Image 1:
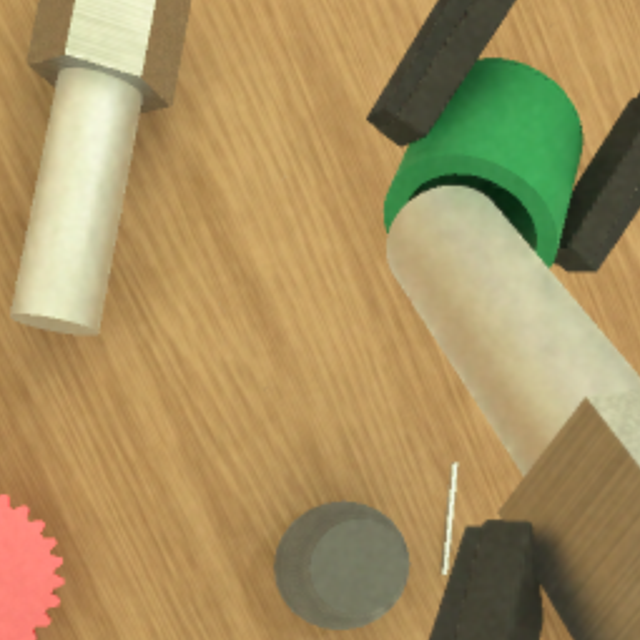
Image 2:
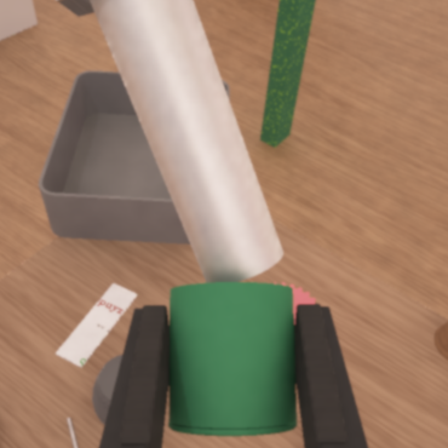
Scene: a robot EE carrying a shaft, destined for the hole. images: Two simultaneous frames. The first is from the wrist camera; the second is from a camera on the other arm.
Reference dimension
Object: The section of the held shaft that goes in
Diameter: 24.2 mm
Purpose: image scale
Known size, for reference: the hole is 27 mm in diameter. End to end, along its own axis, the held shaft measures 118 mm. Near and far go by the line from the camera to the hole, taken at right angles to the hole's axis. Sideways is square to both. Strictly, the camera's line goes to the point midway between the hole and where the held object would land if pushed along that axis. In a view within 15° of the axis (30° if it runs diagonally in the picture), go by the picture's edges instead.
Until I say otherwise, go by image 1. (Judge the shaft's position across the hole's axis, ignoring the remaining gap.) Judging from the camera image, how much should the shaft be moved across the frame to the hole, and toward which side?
3.7 mm toward the right
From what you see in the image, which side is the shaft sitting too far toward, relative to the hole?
The left
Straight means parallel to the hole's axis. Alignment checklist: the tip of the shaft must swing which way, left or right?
right
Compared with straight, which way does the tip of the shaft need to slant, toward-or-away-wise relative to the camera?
Toward the camera
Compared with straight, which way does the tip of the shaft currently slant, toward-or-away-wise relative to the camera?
Away from the camera
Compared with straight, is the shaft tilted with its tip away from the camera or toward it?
It's tilted with its tip away from the camera.
